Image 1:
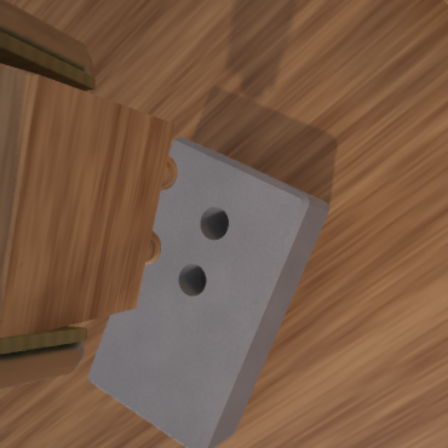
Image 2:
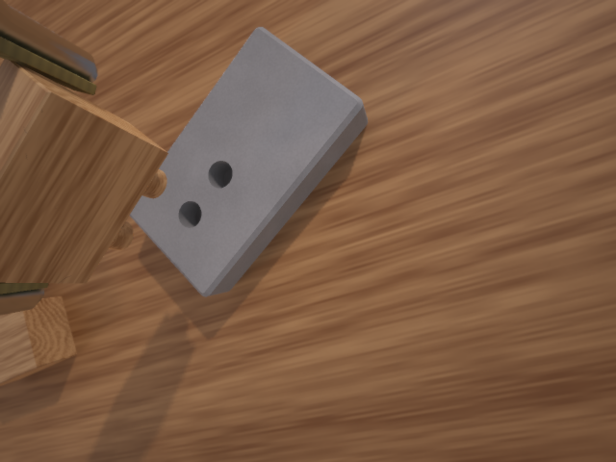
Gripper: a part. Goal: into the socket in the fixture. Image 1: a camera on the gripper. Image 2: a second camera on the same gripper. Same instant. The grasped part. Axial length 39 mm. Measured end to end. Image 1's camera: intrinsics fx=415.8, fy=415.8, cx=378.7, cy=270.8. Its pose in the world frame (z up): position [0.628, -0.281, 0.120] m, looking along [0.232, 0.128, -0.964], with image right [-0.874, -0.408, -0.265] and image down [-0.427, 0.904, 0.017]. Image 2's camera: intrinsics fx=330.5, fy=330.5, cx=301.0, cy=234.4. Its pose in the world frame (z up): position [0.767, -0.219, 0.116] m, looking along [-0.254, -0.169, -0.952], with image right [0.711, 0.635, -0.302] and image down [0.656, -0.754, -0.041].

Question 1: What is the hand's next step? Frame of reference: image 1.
Swing the part's back end 4.5° toward the top of the picture and 4.9° further from the camera, pivoting on its leading end. Twist it 6.8° clockwise, as seen from its back end. Shift the part 9.9 mm toward the bottom of the picture and 3.3 mm further from the camera. Then guide it straight in.

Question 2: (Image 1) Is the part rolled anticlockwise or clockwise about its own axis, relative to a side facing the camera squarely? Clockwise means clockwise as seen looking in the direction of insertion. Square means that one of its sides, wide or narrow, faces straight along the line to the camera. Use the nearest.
Clockwise

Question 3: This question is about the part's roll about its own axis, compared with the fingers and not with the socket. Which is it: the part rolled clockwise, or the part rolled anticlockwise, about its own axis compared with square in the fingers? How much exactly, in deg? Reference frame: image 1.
Clockwise, 16.5°
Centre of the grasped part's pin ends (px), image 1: [154, 209]
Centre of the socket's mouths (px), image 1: [203, 252]
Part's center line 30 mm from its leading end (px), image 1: [26, 202]
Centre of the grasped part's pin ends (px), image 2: [140, 210]
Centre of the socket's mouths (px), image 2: [204, 194]
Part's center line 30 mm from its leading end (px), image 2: [25, 179]
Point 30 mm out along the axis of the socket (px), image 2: [139, 177]
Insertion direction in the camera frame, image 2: [0.30, 0.04, 0.95]
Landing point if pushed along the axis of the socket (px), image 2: [188, 217]
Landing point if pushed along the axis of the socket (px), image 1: [215, 219]
